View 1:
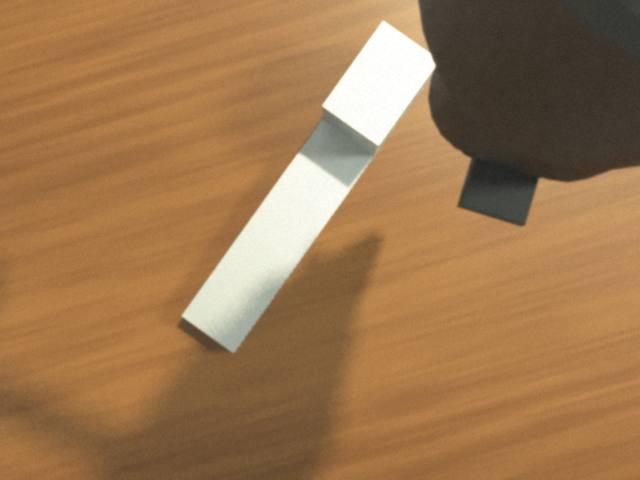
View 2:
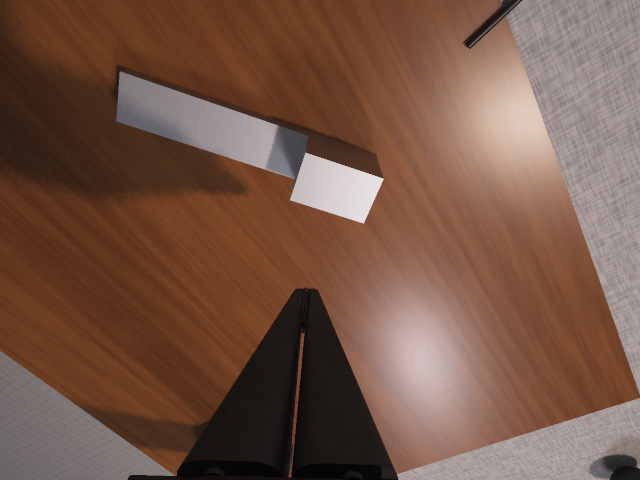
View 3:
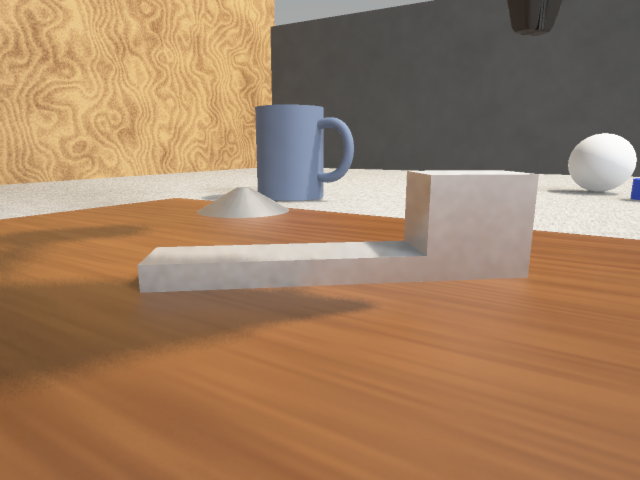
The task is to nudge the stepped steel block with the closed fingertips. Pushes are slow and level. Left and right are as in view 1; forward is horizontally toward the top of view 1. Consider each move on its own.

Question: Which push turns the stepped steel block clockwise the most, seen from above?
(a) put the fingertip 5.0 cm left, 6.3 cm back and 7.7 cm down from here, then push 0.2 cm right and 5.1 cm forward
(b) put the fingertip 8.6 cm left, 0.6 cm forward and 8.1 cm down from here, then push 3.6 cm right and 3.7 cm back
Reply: (a)

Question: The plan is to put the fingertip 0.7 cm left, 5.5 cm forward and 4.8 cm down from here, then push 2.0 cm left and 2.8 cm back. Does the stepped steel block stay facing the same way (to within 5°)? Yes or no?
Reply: Yes

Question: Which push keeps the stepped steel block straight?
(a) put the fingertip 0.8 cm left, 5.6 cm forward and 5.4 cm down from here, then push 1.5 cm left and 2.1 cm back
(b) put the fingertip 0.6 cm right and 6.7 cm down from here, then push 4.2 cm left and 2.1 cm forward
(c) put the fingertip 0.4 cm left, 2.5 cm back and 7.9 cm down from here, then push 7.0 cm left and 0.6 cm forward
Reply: (a)

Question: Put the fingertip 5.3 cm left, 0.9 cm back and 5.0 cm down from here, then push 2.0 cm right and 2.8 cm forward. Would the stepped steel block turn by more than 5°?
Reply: No

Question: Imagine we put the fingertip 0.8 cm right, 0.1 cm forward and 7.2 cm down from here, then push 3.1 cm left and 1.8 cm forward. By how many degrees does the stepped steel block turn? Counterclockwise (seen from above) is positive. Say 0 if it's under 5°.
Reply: 11

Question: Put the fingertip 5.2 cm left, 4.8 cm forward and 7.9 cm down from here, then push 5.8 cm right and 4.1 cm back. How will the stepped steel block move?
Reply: It slides, and turns clockwise by about 45° (seen from above).

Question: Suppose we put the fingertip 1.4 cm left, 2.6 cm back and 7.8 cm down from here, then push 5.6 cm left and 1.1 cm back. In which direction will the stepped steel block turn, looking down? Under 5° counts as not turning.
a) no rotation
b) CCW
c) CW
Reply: c

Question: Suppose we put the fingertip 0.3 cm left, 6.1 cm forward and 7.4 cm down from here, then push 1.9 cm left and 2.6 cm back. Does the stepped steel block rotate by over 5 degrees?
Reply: No.

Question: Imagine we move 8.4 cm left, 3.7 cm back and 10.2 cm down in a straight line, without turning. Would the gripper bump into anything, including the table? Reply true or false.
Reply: true

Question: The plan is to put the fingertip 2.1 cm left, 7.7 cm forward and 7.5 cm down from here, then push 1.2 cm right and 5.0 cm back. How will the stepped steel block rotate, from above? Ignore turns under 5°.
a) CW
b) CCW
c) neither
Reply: a
